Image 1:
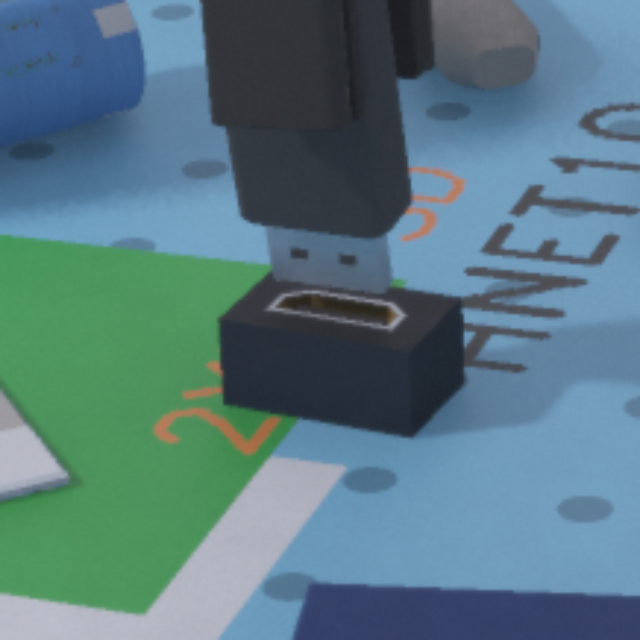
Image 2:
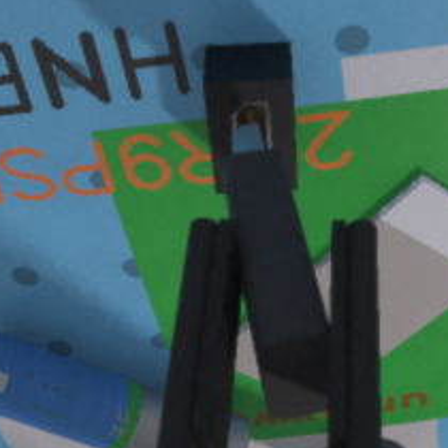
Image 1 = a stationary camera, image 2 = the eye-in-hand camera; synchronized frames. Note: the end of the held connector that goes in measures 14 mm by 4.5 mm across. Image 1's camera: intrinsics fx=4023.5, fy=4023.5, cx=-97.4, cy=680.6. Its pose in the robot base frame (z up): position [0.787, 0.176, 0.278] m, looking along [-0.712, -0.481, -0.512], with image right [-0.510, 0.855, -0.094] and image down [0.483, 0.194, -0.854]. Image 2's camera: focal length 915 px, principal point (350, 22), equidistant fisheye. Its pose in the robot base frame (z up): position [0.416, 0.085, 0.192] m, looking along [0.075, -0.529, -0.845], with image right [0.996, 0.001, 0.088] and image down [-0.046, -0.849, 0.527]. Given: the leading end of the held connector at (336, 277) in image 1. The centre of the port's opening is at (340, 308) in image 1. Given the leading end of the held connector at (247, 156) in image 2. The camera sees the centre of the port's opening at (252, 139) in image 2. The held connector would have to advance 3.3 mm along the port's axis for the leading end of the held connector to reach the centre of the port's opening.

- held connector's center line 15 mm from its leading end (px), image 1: (319, 166)
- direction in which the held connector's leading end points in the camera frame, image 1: [0.19, 0.78, 0.60]
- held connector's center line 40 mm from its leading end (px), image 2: (291, 347)
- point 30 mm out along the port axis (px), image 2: (253, 270)
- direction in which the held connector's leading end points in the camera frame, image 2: [-0.23, -0.54, 0.81]
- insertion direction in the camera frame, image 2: [-0.09, -0.53, 0.85]
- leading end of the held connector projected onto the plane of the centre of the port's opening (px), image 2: (247, 143)
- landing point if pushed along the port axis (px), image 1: (337, 303)
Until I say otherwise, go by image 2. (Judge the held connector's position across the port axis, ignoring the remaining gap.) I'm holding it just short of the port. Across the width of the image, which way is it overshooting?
To the left.
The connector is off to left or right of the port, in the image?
Left
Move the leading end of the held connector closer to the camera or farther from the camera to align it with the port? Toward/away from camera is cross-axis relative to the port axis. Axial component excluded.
closer
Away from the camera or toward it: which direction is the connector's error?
Away from the camera.
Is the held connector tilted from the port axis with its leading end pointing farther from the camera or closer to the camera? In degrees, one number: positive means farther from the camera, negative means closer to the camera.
-1
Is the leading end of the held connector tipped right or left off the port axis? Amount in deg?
left, 8 degrees
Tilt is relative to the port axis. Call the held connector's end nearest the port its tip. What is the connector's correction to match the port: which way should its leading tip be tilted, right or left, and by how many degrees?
Right, 8 degrees
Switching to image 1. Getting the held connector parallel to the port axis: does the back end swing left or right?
right
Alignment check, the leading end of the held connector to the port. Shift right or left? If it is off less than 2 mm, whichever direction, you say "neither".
neither
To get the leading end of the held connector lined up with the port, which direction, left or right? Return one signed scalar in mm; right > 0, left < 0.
0
